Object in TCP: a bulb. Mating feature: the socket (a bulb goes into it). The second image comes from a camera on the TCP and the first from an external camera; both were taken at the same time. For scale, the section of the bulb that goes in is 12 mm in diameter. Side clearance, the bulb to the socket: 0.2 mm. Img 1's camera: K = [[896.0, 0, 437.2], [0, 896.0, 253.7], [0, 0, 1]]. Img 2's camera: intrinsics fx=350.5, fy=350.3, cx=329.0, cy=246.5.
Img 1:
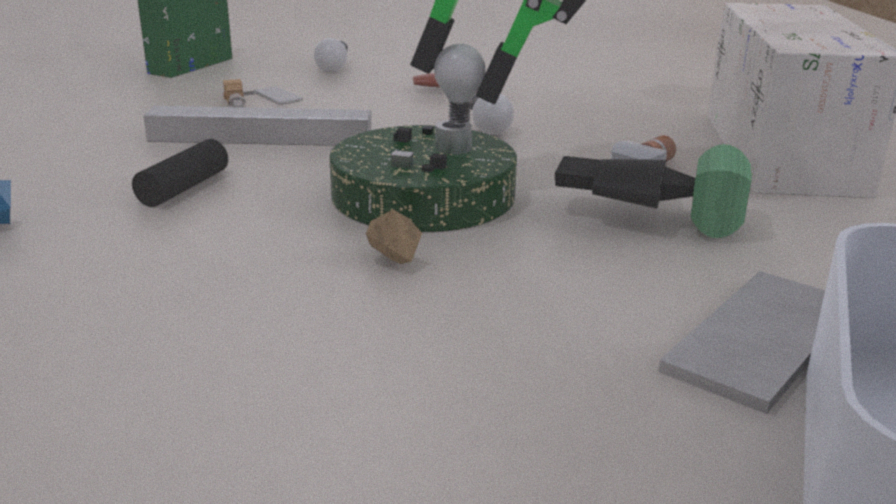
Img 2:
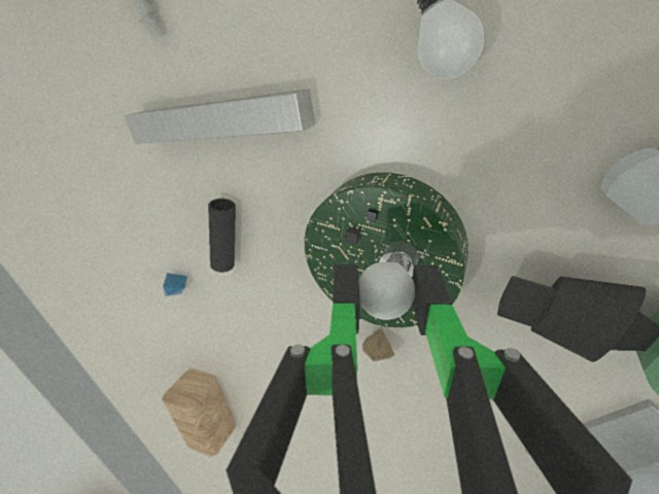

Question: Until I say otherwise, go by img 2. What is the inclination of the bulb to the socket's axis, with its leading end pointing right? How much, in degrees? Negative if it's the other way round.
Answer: +1
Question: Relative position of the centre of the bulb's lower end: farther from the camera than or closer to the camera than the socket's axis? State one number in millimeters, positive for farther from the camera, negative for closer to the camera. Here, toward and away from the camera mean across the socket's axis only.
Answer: -5.6
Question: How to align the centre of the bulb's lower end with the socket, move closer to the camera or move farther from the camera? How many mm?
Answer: 5.6 mm farther
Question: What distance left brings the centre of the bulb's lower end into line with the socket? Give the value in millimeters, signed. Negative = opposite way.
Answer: +0.7
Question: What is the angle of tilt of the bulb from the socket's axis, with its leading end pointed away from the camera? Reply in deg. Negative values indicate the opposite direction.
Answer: +1
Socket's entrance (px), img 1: [453, 124]
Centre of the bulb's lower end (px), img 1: [459, 121]
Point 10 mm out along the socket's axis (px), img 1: [454, 106]
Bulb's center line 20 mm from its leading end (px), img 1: [459, 84]
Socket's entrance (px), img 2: [396, 267]
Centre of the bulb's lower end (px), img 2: [400, 260]
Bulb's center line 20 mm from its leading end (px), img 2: [390, 281]
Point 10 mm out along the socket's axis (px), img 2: [391, 278]
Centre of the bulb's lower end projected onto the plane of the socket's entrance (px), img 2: [400, 260]
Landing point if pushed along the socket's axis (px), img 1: [459, 122]
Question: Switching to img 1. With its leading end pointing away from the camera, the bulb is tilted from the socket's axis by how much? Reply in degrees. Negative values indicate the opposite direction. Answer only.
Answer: -1
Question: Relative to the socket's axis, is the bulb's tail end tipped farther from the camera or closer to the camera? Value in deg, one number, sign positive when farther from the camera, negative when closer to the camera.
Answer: +1
